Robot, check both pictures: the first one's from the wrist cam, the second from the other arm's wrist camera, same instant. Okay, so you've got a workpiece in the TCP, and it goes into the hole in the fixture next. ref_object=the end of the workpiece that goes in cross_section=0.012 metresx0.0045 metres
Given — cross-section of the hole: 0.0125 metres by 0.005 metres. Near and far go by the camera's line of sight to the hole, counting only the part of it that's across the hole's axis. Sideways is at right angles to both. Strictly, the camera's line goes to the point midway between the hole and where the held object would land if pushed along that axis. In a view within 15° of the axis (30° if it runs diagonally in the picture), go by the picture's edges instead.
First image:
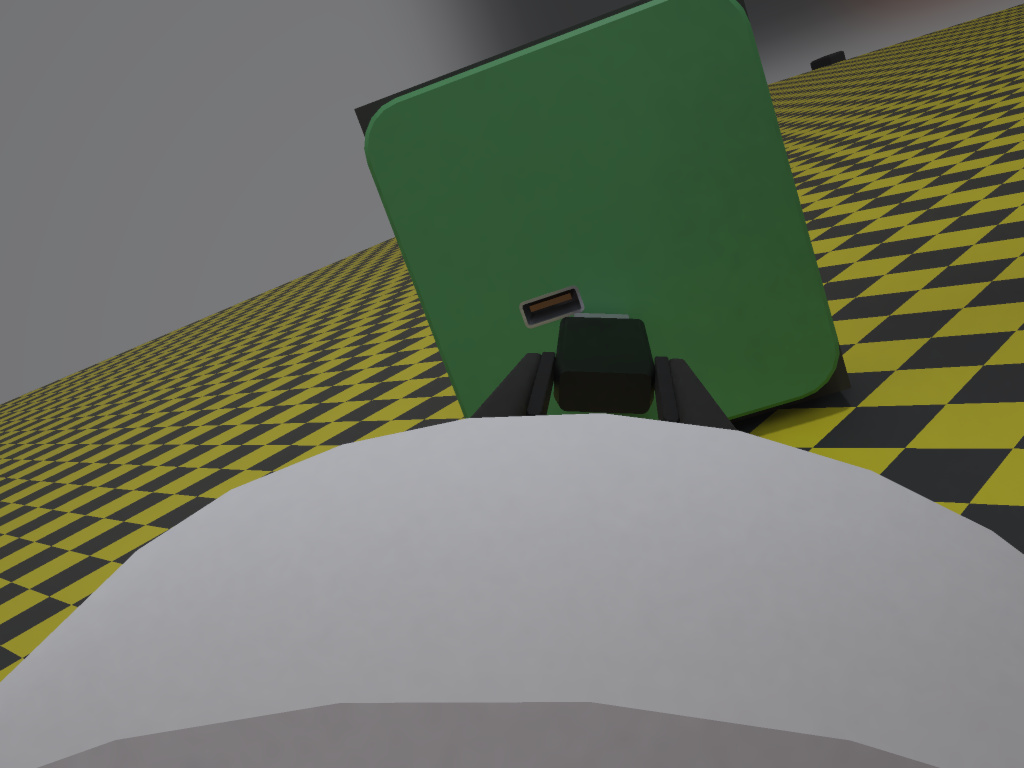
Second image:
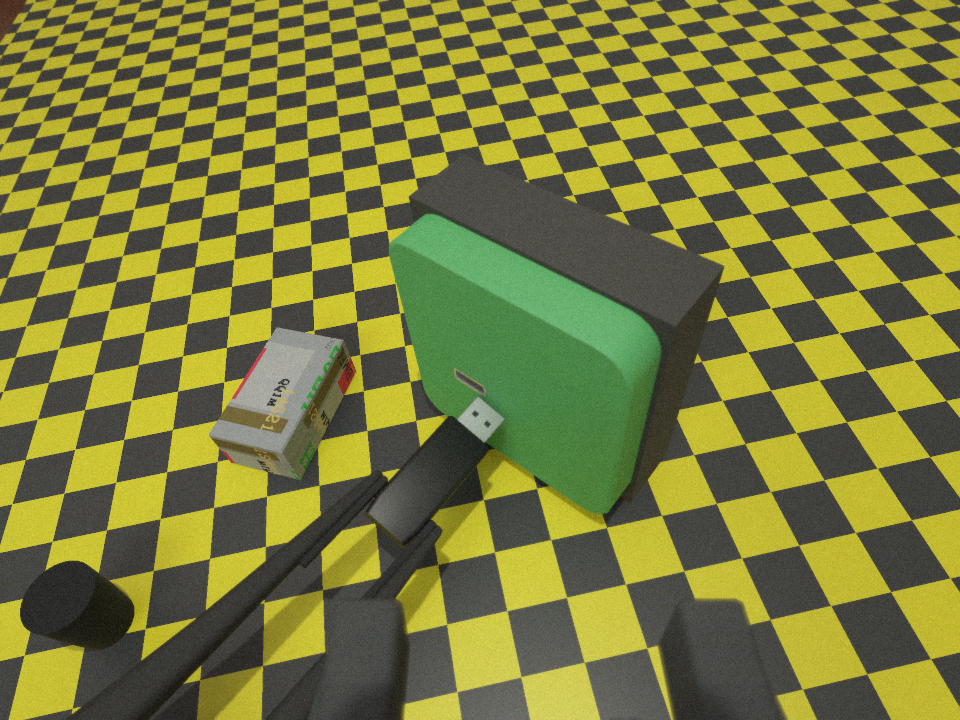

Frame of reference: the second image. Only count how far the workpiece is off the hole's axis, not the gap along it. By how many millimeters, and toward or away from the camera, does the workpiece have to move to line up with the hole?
1.8 mm toward the camera.
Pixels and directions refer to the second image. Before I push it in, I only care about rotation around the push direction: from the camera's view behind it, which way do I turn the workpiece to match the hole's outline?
Counterclockwise
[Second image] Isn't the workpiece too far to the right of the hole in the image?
Yes
